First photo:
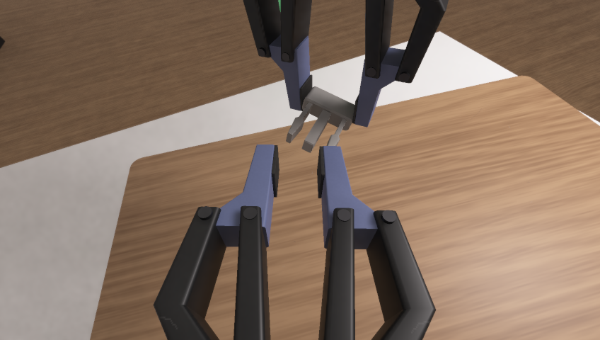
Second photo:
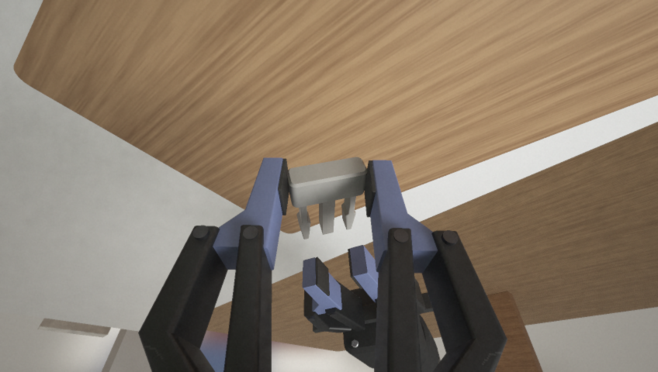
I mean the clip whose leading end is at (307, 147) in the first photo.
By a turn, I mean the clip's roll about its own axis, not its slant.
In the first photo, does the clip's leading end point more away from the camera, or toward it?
Toward
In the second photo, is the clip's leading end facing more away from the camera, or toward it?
Away
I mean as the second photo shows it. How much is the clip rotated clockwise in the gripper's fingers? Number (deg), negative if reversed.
-15.7
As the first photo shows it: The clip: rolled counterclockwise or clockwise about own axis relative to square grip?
Clockwise
